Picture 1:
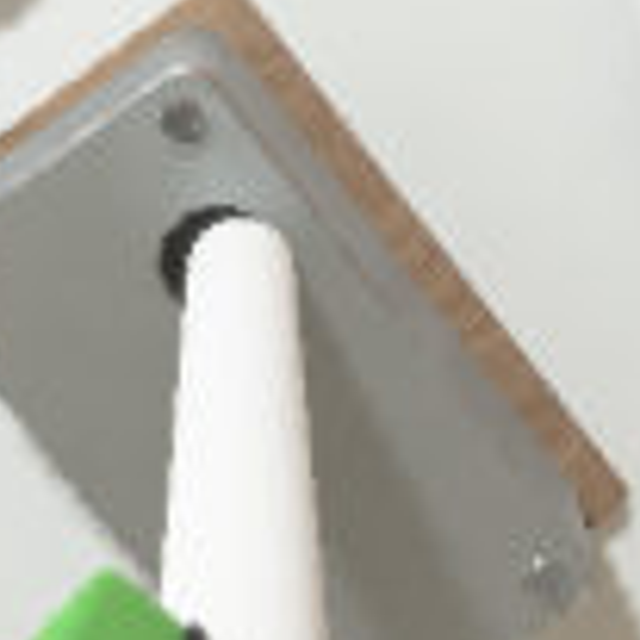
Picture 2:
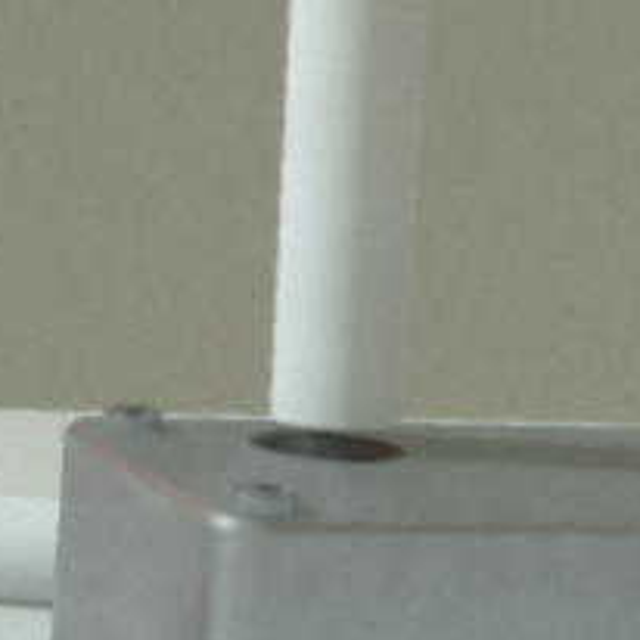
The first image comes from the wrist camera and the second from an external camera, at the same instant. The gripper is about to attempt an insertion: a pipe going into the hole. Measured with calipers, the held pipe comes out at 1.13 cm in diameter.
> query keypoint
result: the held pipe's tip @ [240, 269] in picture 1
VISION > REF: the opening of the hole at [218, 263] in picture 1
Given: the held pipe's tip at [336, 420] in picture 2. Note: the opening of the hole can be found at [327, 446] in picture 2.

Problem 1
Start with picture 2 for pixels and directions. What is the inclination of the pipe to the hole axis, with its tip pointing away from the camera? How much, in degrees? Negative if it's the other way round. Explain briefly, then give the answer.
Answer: If it were straight, the pipe would be seen about 80° from end-on
It's seen about 83° from end-on
Its tail end leans 83 - 80 = 3° farther from the camera, so its tip points closer to the camera
Answer: -3
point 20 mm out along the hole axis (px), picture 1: [209, 321]
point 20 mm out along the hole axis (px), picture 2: [349, 208]
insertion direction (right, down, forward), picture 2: [-0.09, 0.95, 0.30]
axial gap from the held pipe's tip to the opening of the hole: 1.9 mm
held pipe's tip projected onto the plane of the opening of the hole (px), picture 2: [334, 441]
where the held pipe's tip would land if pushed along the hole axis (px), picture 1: [241, 264]
